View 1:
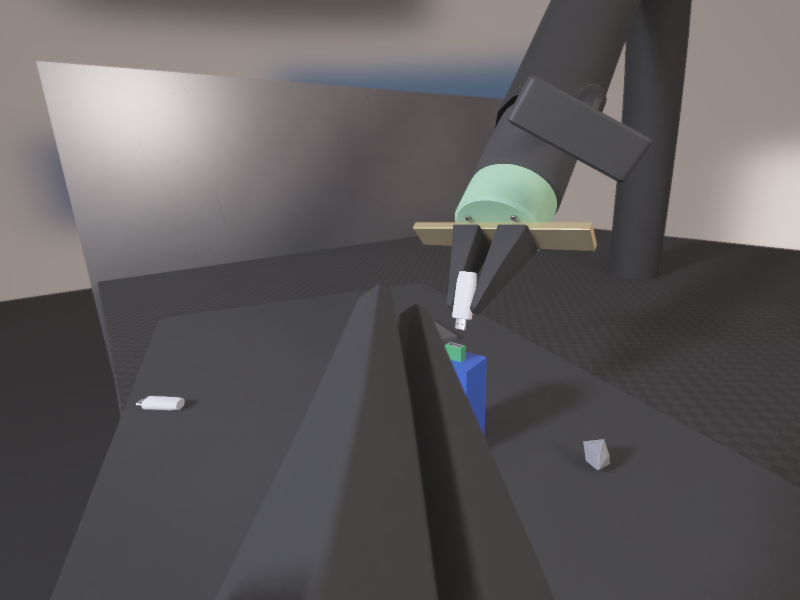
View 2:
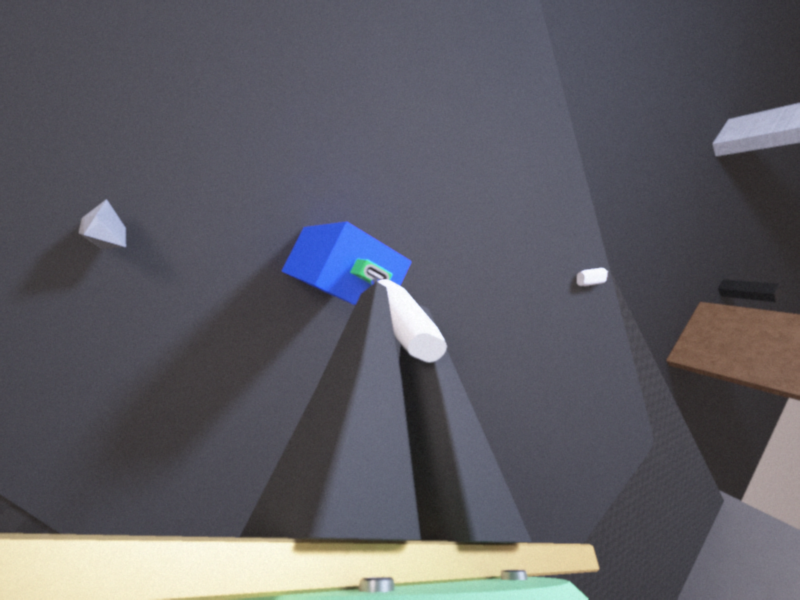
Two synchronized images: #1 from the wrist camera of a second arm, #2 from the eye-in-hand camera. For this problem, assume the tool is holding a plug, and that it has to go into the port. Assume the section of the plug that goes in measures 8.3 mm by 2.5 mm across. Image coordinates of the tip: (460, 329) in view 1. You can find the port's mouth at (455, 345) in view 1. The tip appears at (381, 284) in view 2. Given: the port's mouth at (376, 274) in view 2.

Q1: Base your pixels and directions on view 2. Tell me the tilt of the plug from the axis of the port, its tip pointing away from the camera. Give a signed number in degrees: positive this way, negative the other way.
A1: 2
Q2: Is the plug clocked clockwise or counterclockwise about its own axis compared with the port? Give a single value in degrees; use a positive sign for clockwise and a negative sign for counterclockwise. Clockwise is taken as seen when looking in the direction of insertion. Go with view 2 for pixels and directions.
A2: 0
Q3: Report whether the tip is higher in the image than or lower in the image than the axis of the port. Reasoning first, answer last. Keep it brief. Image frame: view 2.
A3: Tip at (381, 284), port at (376, 274)
Gap along the axis ≈ 10.0 mm
Pushed straight in, it lands at (369, 281)
Its miss has a component of 8.7 px down in the image
Scale that way ≈ 2.77 px/mm
Offset = 8.7 / 2.77 = 3.1 mm
=> lower
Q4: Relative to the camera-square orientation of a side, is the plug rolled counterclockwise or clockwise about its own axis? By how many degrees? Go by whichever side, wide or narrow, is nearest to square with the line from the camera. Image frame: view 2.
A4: counterclockwise, 22°
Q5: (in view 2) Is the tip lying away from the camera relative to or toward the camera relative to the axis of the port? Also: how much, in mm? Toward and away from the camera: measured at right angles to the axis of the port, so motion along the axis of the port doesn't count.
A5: toward, 2.3 mm
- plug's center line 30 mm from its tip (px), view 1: (466, 283)
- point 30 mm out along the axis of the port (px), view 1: (455, 300)
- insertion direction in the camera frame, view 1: [0.03, 0.96, 0.29]
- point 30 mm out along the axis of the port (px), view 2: (420, 283)
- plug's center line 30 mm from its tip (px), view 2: (416, 332)
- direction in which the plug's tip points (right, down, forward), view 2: [-0.36, -0.45, 0.82]
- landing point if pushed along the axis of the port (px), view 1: (460, 343)
